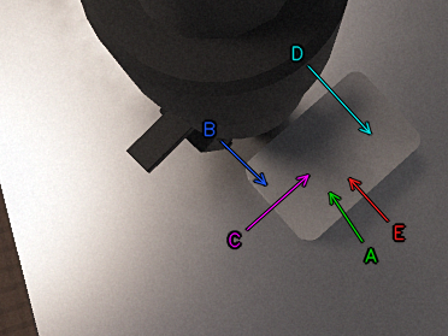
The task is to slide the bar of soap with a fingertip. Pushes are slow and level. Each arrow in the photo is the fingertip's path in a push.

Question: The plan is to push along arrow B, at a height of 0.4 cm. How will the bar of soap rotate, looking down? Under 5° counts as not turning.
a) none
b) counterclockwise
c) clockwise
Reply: b
